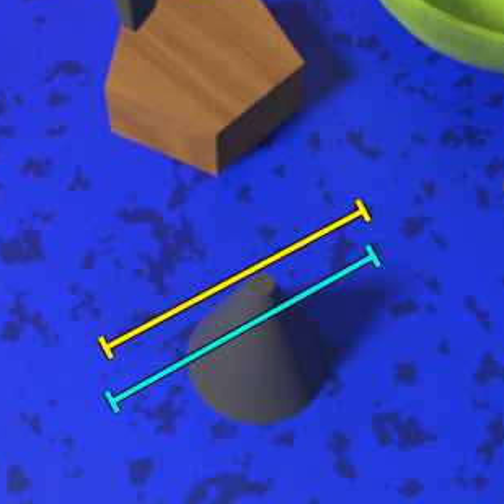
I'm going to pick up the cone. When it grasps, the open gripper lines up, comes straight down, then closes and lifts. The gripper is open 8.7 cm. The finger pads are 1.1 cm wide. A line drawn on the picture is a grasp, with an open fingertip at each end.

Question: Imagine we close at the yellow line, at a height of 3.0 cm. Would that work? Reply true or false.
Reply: false
